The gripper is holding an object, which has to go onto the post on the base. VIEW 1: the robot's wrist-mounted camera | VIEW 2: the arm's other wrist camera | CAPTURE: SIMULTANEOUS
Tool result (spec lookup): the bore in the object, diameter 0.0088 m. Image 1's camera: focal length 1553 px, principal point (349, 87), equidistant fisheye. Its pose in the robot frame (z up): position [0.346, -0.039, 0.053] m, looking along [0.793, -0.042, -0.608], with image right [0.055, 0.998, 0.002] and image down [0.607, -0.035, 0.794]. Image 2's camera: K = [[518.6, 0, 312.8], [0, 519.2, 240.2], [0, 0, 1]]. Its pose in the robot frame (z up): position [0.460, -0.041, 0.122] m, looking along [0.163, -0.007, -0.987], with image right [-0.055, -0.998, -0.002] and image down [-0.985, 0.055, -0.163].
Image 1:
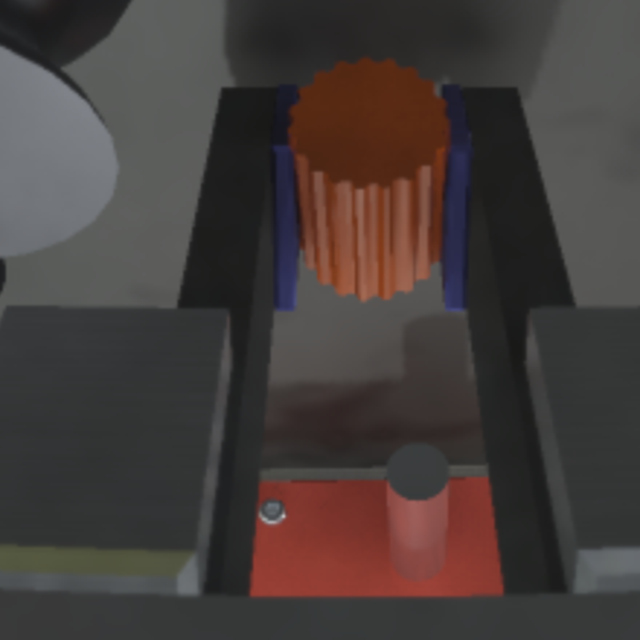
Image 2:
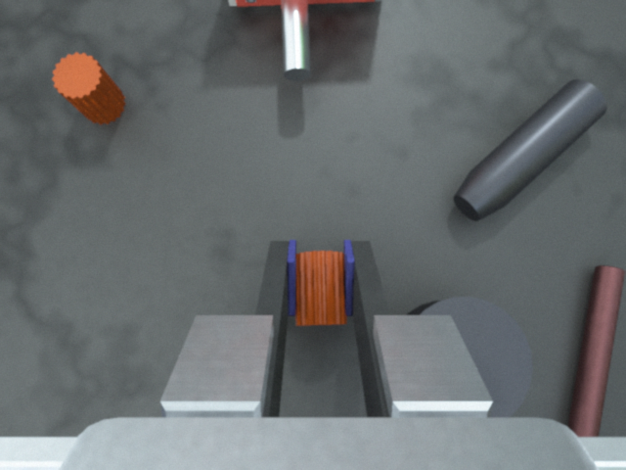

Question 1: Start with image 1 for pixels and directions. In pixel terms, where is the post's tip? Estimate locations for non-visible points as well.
(417, 471)
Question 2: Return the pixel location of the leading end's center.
(371, 237)
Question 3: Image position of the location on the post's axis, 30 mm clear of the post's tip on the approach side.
(417, 370)
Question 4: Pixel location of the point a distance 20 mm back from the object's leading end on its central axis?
(369, 124)
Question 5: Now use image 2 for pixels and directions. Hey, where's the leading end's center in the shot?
(319, 254)
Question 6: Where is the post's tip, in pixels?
(297, 74)
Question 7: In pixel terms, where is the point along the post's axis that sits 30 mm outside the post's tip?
(300, 167)
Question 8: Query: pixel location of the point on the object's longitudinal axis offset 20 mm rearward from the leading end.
(321, 322)
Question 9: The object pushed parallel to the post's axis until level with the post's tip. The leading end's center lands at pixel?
(312, 77)
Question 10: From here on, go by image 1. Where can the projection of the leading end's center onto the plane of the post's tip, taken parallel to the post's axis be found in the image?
(383, 458)
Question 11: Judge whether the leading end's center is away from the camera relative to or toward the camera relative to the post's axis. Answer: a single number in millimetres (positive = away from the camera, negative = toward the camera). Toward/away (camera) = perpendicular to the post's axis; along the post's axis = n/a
2.0
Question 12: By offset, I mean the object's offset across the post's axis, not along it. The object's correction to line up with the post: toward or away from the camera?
Toward
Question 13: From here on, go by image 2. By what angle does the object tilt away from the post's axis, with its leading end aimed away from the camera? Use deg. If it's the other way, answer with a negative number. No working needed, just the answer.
1
